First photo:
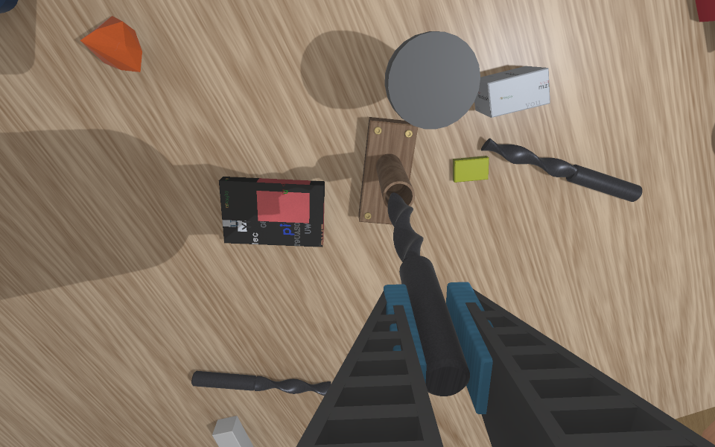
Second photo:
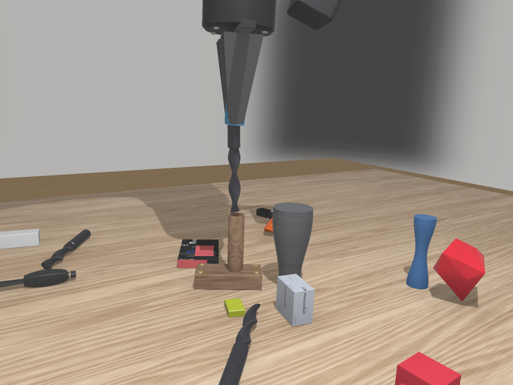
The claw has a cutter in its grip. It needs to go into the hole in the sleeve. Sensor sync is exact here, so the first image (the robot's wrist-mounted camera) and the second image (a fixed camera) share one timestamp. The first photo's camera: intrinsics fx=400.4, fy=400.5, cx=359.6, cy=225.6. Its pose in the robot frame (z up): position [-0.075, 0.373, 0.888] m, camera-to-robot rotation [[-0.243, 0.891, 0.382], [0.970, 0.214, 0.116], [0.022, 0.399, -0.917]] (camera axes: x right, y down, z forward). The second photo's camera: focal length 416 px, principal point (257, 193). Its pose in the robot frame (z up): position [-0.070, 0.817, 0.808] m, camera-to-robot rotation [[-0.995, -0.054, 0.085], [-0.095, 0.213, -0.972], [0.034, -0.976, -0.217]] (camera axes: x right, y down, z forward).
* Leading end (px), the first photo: (398, 202)
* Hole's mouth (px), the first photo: (398, 196)
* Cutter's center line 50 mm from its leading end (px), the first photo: (411, 250)
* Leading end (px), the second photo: (234, 211)
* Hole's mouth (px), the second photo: (236, 214)
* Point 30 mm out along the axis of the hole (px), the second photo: (237, 185)
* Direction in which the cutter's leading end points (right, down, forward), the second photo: [0.00, 0.98, 0.21]
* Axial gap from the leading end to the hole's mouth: 3 mm
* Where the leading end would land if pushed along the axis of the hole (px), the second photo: (234, 214)
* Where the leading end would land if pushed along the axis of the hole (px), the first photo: (397, 200)
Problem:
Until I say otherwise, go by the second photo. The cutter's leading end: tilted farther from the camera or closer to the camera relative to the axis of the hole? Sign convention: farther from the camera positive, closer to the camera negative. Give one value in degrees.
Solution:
0
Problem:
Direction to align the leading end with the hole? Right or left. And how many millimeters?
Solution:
Right, 2 mm
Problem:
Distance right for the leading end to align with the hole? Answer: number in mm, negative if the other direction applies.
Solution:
2
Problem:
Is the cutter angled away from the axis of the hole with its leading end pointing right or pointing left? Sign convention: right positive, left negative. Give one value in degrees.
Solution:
2
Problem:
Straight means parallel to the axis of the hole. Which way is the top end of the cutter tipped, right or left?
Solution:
It's tipped left.
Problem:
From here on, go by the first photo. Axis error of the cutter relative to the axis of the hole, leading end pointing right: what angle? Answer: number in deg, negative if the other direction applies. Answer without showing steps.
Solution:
1
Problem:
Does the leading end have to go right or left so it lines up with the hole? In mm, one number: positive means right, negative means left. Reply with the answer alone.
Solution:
1
